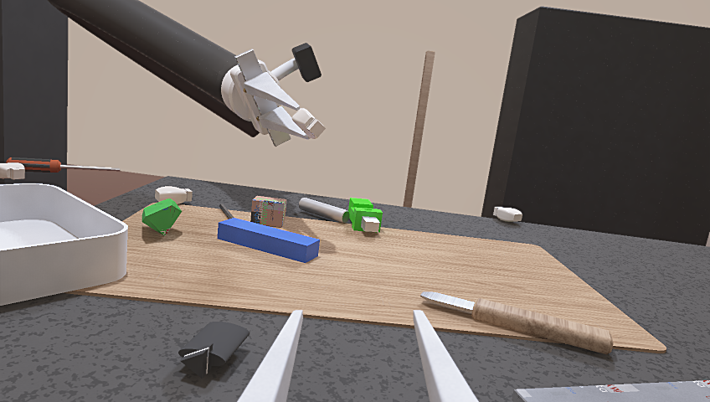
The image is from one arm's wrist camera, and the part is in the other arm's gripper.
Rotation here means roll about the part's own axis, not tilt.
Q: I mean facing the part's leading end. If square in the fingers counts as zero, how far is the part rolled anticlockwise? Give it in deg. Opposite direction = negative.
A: 22

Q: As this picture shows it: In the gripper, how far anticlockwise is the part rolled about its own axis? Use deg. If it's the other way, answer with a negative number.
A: 22
